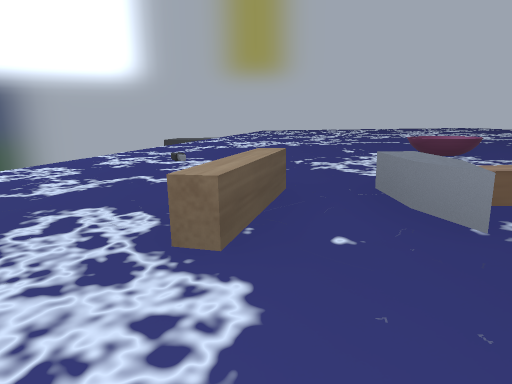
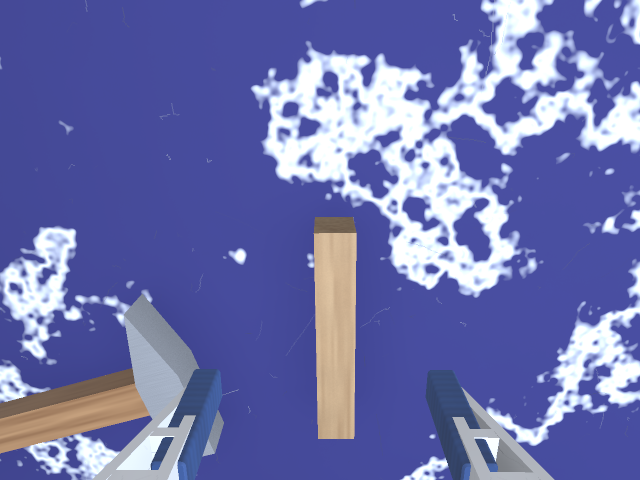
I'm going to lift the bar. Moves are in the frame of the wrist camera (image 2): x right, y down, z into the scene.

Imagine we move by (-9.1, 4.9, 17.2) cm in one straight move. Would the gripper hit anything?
Yes.
